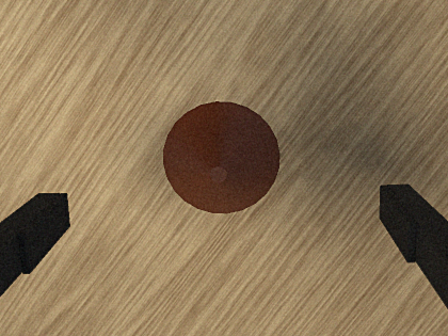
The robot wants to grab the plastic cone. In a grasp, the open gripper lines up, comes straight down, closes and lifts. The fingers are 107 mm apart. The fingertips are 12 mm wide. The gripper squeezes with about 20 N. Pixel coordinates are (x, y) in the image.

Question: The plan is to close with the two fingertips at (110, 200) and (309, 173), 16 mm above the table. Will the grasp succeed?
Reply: No.
